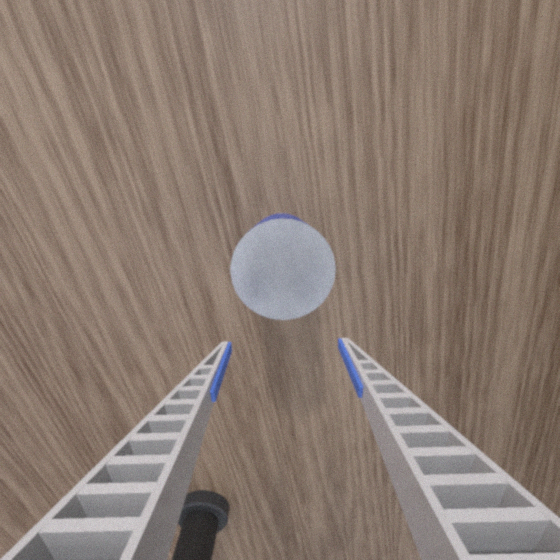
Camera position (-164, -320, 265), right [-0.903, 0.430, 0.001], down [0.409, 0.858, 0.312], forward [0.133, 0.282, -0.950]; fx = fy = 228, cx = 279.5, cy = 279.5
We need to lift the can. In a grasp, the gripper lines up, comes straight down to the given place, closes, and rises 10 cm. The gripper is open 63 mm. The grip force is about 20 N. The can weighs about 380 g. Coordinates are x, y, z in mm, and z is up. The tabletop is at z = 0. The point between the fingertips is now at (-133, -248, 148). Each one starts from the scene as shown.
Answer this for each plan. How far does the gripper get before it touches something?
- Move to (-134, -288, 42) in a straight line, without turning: About 40 mm
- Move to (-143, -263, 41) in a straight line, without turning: About 56 mm
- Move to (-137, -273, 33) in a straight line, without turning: About 39 mm
